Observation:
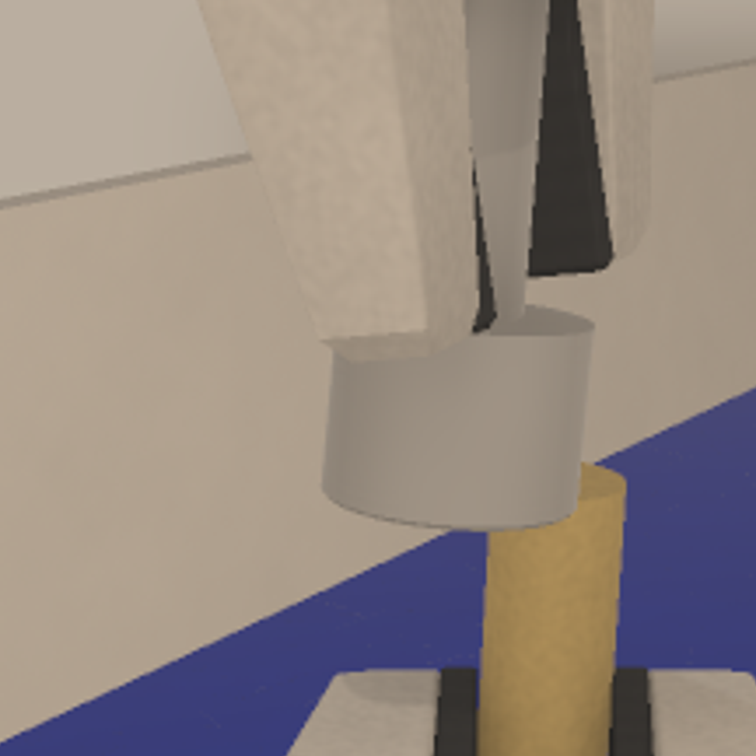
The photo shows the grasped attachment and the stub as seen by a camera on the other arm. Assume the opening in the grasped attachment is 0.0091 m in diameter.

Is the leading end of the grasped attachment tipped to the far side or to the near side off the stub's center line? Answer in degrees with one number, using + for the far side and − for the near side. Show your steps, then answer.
Leading end at (449, 500)
20 mm back along its center line: (483, 137)
If it were straight, that would be at (468, 139)
The difference has a component of 4.4 px to the far side
At about 2.68 px/mm, that's 4.4 / 2.68 = 1.6 mm
Its back end leans asin(1.6 / 20) = 5° that way, so its leading end points to the near side
So: -5

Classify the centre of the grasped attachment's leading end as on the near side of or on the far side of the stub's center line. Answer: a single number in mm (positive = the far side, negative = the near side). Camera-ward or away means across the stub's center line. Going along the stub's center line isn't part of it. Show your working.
Leading end at (449, 500), stub at (559, 479)
Gap along the axis ≈ 3.5 mm
Pushed straight on, it lands at (446, 561)
Its miss has a component of 87.1 px to the near side
Scale that way ≈ 5.39 px/mm
Offset = 87.1 / 5.39 = 16.2 mm
So: -16.2

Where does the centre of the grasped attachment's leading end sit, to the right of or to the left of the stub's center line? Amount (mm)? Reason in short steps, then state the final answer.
Leading end at (449, 500), stub at (559, 479)
Gap along the axis ≈ 3.5 mm
Pushed straight on, it lands at (446, 561)
Its miss has a component of 107.6 px left
Scale that way ≈ 17.01 px/mm
Offset = 107.6 / 17.01 = 6.3 mm
So: left, 6.3 mm

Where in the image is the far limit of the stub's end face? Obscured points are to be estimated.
(558, 459)

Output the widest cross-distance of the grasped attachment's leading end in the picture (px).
256 px

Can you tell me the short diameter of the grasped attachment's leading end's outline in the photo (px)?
59 px

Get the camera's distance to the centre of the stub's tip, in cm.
13.4 cm

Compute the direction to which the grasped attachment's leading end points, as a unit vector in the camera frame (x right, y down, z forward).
[-0.10, 0.99, 0.08]

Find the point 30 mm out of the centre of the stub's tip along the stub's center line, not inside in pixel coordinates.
(589, 2)

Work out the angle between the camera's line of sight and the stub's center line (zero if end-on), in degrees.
73 degrees

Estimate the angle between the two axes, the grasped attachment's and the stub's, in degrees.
5 degrees
